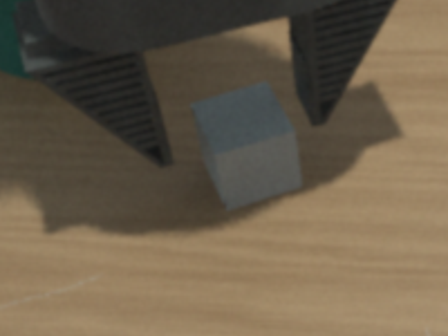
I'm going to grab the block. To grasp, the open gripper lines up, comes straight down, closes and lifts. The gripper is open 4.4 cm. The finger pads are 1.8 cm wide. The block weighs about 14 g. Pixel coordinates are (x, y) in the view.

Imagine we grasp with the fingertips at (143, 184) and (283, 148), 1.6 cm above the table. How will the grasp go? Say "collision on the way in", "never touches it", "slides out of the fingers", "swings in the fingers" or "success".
collision on the way in
